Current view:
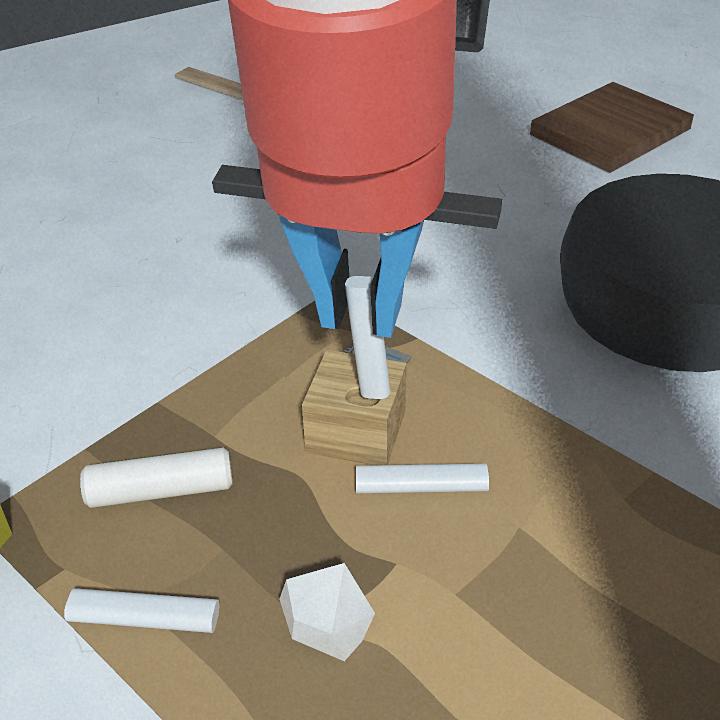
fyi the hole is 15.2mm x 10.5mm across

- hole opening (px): x=362, y=396
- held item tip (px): x=375, y=392
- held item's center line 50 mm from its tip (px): x=362, y=298
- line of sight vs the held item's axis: 51 degrees
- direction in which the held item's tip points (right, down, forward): [0.11, 0.79, 0.60]
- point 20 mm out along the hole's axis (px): x=361, y=362
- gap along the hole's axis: 2.5 mm
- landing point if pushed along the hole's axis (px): x=375, y=396
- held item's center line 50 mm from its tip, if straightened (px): x=374, y=302
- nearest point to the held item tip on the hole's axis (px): x=362, y=392
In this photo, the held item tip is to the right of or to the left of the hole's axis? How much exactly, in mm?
right, 5.7 mm
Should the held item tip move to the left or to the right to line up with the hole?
left
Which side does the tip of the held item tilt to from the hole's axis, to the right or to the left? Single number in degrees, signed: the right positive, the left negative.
6
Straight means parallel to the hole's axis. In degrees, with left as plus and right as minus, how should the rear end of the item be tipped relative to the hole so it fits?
-6°
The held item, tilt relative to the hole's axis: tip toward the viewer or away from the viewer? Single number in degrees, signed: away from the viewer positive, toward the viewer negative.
-4
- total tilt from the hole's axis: 7 degrees
